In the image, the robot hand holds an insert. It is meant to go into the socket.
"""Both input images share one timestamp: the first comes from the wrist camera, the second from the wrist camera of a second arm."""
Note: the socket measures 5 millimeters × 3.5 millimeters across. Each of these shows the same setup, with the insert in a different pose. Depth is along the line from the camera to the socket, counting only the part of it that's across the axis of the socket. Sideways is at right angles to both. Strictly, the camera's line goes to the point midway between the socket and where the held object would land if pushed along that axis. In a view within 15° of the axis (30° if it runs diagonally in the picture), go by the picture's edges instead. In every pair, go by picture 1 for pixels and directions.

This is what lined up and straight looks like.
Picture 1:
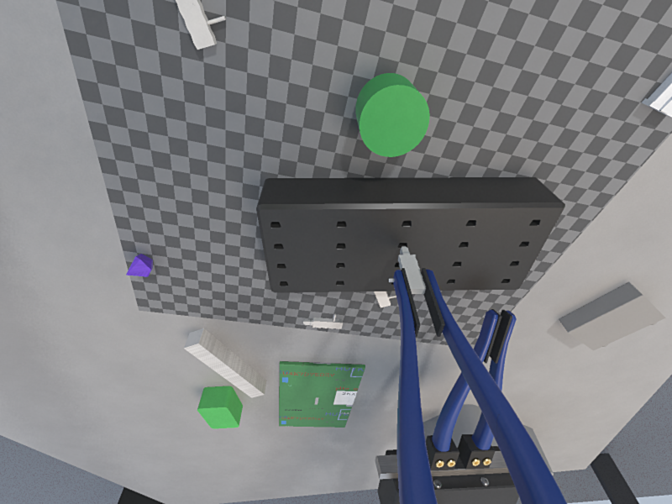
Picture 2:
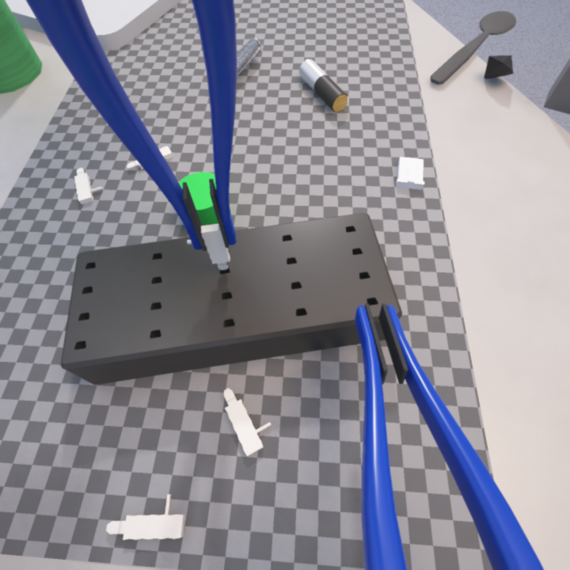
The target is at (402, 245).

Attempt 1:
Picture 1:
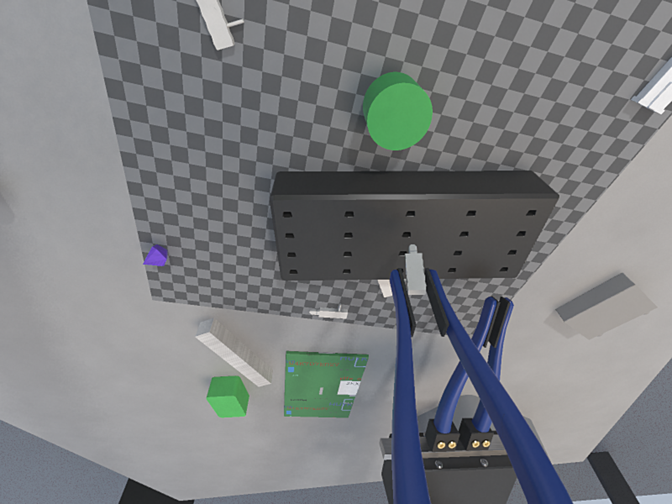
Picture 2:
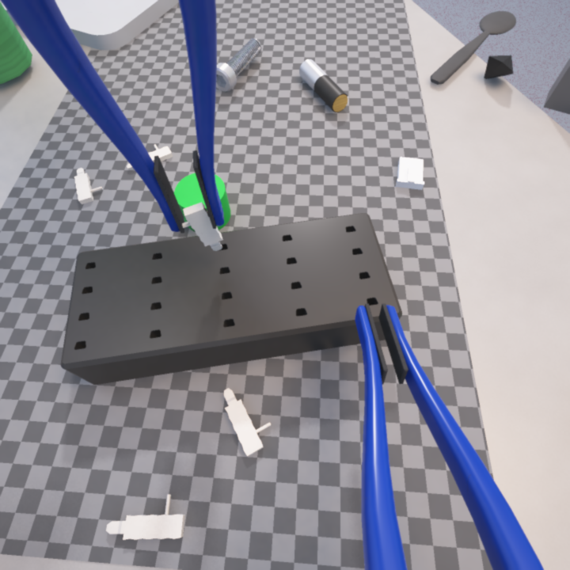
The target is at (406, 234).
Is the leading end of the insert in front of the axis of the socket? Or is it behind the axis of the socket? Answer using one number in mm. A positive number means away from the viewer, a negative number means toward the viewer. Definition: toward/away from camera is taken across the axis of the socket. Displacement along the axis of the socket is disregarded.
-3.1

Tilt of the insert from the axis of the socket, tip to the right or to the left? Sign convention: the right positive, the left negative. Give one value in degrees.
+9

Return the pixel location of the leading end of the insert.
(412, 245)

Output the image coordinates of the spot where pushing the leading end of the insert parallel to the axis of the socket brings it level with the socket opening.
(407, 229)

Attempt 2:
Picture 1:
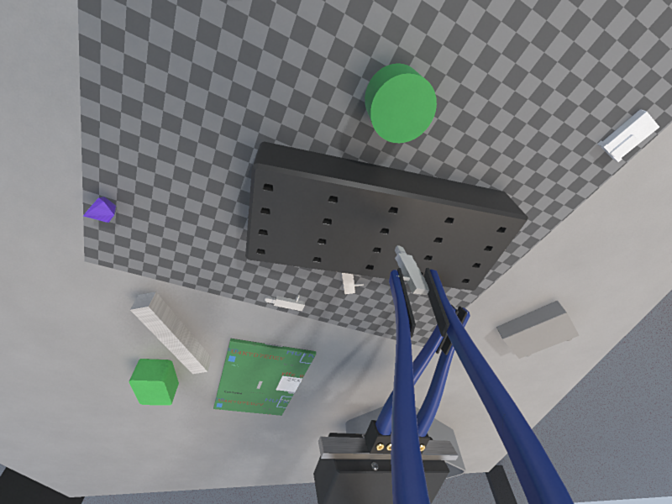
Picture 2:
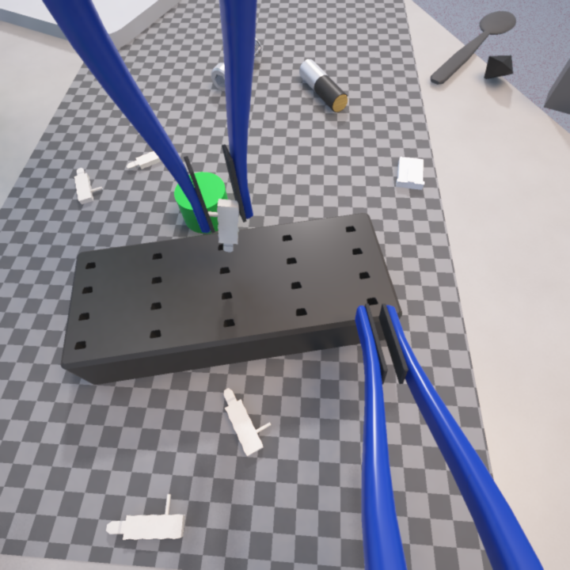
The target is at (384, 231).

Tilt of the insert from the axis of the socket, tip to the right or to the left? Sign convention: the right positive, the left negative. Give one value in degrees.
-7

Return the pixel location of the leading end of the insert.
(398, 246)

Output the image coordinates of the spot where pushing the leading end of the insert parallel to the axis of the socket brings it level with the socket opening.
(392, 230)

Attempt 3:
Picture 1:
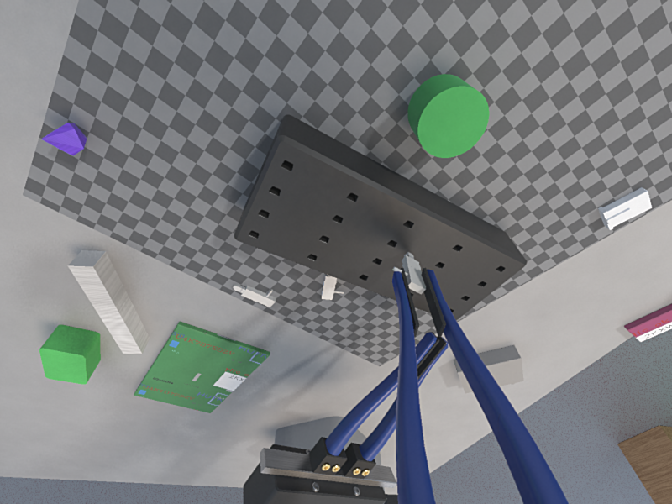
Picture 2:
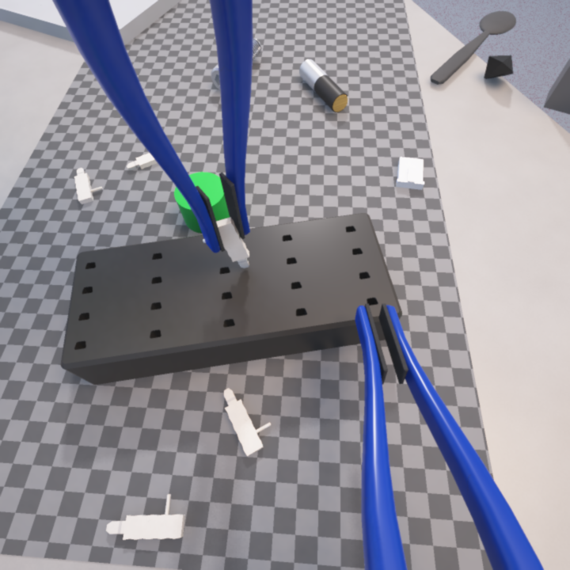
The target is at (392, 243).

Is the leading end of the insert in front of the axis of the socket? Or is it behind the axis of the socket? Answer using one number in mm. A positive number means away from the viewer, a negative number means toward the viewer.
+8.3

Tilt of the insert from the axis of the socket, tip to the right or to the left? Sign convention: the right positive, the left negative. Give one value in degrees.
+3

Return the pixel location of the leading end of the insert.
(408, 253)

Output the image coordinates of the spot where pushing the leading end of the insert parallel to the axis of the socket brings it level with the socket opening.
(408, 251)

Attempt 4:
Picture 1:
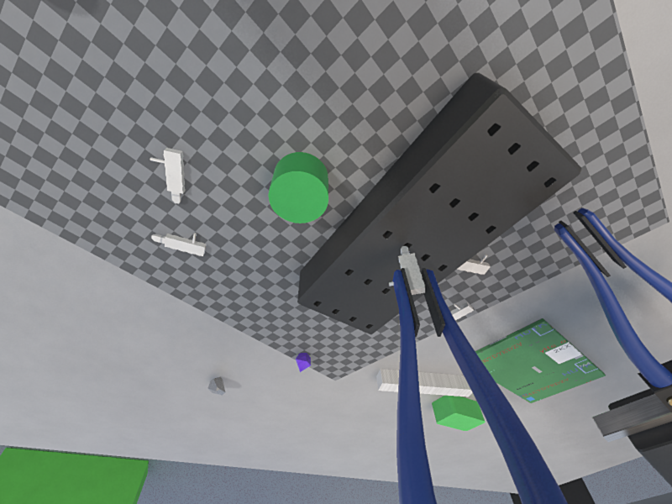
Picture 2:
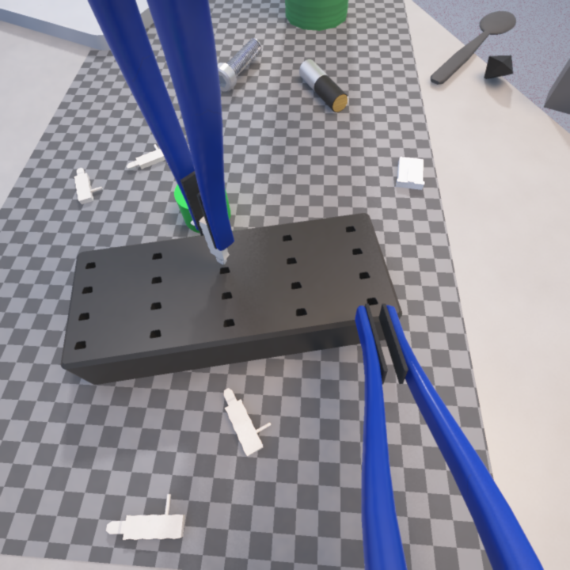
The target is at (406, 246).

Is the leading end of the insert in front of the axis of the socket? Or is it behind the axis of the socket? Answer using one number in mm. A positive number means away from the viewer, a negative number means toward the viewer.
-2.1

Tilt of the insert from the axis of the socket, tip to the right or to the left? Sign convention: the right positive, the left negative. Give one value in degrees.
0

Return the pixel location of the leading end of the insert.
(403, 247)

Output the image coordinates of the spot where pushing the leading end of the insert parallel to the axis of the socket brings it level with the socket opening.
(403, 244)

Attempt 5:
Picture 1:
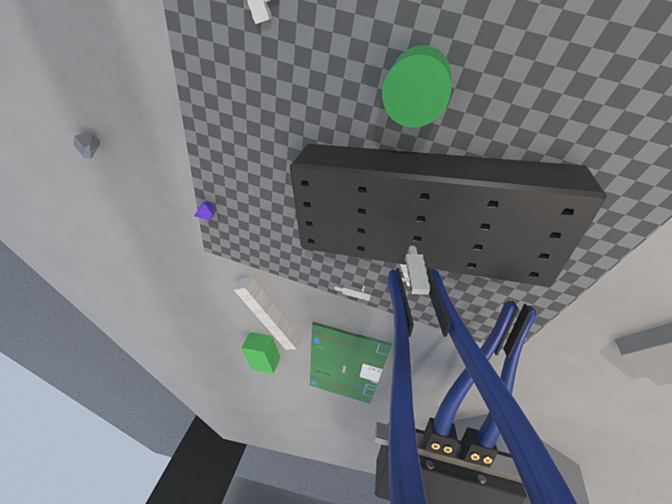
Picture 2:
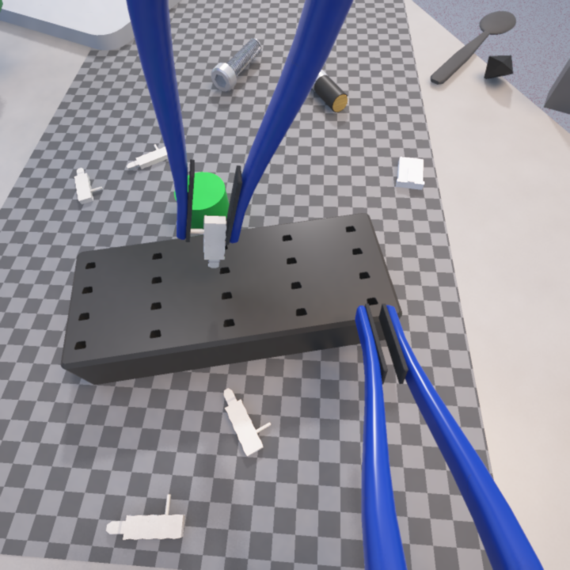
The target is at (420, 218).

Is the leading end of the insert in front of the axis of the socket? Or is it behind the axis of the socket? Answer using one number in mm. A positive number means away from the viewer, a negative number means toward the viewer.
+7.3

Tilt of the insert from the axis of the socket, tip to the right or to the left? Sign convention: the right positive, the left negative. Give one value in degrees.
-12

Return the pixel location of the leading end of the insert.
(411, 246)

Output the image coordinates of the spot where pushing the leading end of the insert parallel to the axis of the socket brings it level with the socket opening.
(414, 229)
